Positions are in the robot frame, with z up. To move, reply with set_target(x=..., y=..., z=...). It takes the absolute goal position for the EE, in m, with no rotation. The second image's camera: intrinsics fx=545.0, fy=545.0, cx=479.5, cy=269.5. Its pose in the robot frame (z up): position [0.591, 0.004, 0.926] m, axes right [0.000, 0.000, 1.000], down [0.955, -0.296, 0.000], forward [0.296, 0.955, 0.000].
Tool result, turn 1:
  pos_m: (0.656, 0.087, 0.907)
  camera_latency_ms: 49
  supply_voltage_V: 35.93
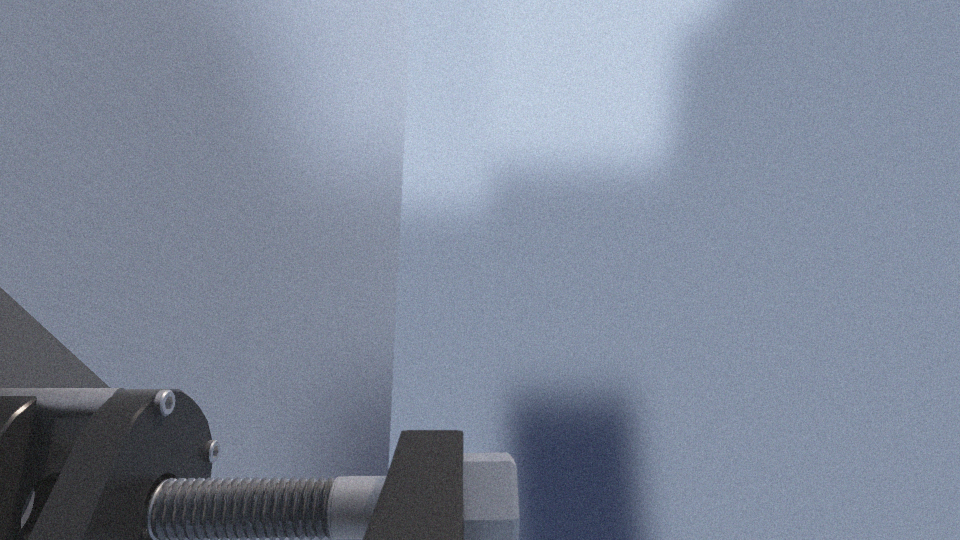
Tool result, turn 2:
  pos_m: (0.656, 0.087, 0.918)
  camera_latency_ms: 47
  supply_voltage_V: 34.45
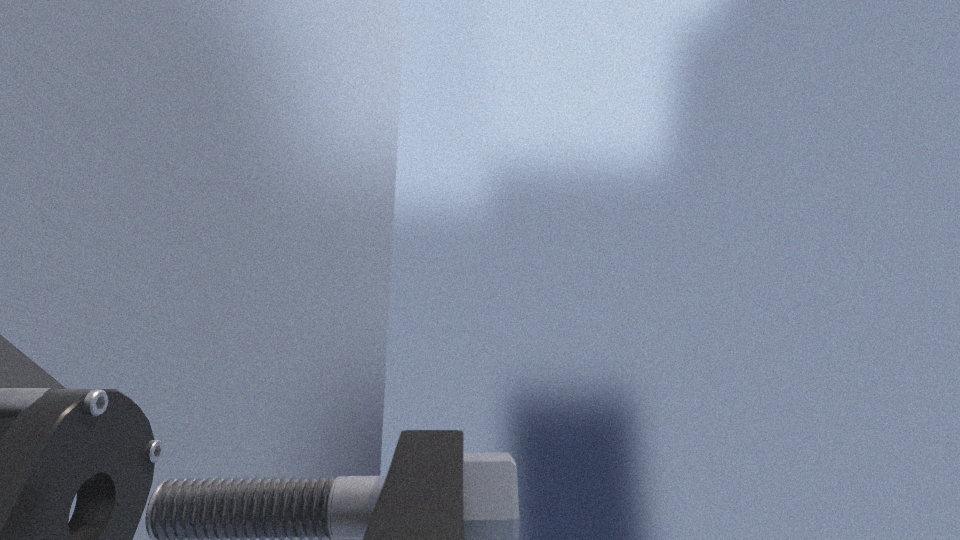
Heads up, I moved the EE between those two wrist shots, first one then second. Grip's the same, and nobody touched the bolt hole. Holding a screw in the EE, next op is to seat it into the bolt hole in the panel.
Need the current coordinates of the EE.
(0.656, 0.087, 0.918)

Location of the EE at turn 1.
(0.656, 0.087, 0.907)
